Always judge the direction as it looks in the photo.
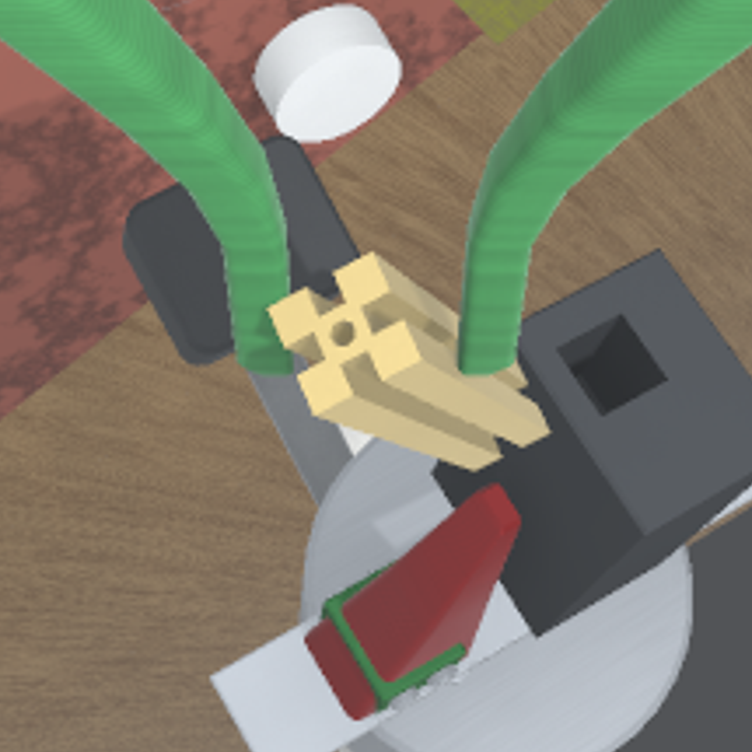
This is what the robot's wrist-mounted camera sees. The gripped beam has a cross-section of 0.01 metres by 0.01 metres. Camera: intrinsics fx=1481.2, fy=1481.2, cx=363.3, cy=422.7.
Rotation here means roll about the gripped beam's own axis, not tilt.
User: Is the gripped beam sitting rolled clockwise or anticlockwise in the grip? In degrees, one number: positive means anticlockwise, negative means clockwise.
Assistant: 24
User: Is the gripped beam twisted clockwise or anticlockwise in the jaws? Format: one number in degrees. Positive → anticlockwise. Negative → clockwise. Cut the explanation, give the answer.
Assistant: 24
